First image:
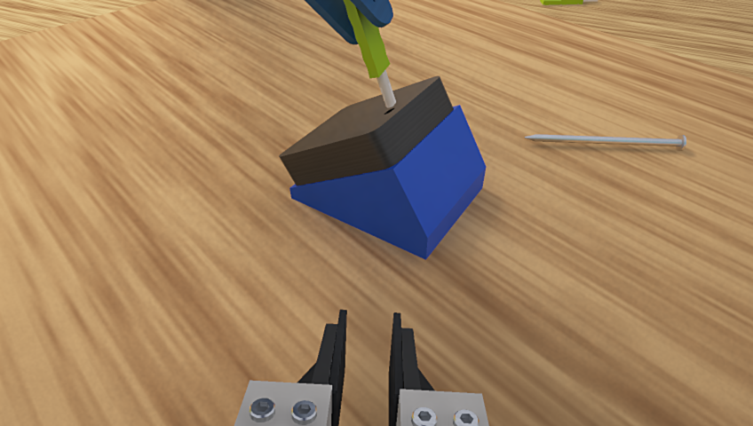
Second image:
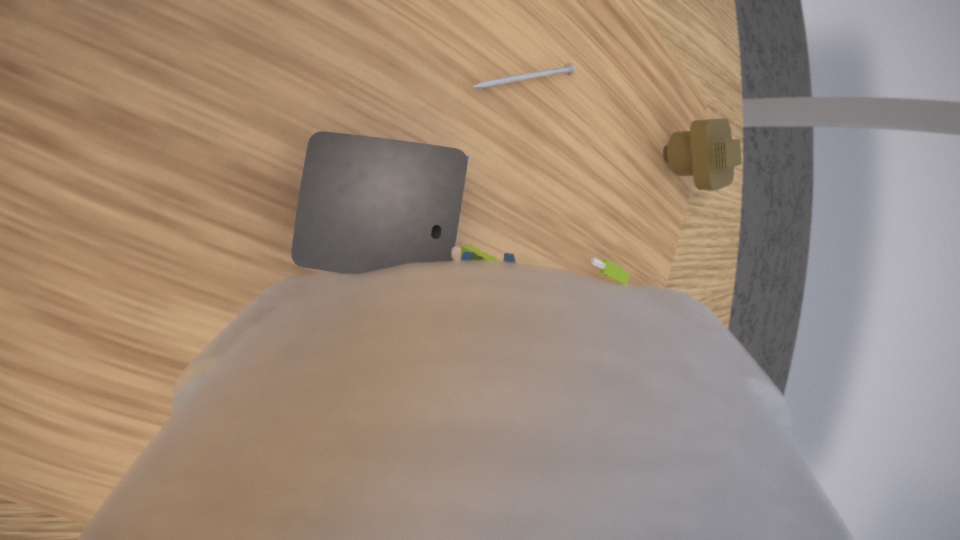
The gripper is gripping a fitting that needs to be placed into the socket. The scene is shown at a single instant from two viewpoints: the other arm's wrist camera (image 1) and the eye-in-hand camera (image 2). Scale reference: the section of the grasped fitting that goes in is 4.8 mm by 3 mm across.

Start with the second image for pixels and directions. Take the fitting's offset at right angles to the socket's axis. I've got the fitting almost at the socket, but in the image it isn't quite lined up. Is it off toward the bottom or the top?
bottom

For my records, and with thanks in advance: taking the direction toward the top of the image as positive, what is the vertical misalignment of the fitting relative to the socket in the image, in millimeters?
-8 mm

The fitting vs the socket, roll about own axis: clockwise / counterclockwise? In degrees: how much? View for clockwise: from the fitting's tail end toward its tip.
Counterclockwise, 7.6°

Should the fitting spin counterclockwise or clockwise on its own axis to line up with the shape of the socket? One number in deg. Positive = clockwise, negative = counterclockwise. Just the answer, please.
7.6

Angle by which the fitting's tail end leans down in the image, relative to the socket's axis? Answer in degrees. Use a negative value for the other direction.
7.7

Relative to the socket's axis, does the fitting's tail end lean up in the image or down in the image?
Down
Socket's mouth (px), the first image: [389, 111]
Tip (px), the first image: [391, 104]
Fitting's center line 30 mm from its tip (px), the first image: [364, 23]
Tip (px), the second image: [455, 252]
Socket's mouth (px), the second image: [436, 232]
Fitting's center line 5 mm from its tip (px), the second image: [459, 255]
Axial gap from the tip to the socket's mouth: 4 mm
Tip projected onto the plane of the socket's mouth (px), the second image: [455, 252]
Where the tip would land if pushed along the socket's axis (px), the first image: [395, 114]

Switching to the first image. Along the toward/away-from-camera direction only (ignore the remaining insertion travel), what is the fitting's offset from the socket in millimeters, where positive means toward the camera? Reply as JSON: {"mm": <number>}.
{"mm": 10}
